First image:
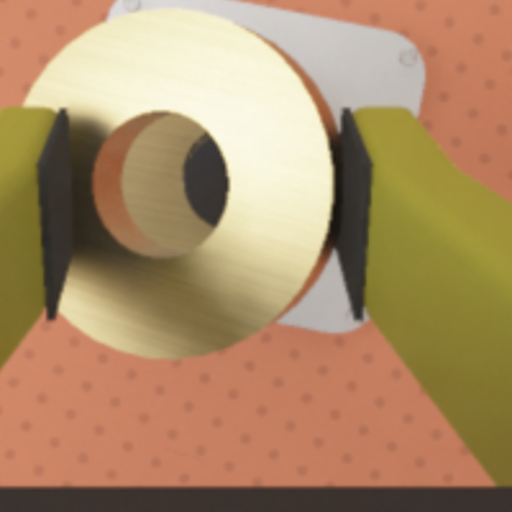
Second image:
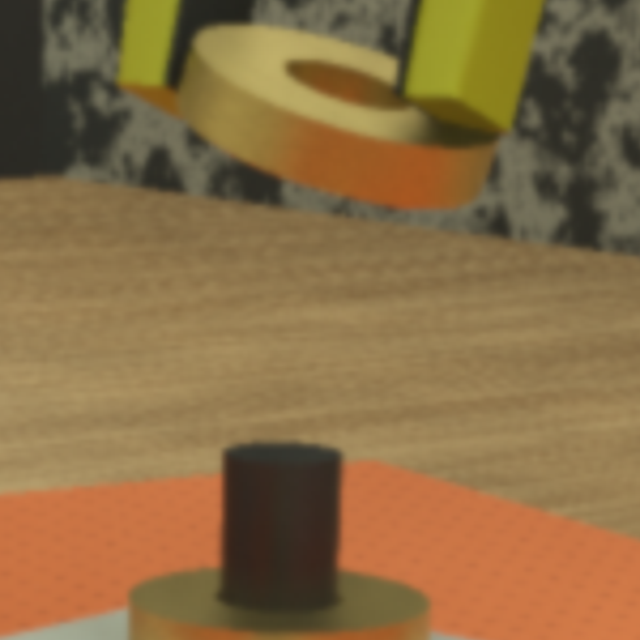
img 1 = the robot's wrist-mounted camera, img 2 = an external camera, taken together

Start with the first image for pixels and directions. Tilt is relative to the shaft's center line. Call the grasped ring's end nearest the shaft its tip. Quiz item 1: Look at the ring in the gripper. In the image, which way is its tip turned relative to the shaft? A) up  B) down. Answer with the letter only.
B

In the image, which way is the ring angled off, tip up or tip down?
Tip down

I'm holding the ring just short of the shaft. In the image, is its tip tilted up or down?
Down

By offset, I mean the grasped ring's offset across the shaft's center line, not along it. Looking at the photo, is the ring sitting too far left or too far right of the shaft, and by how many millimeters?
Too far left, 9 mm

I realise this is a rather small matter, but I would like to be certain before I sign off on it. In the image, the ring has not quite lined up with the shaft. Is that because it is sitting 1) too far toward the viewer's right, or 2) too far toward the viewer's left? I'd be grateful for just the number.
2

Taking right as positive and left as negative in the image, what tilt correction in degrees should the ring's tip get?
-20°

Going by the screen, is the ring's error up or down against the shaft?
The error is up on the screen.

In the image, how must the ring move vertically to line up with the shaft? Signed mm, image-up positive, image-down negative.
-4 mm
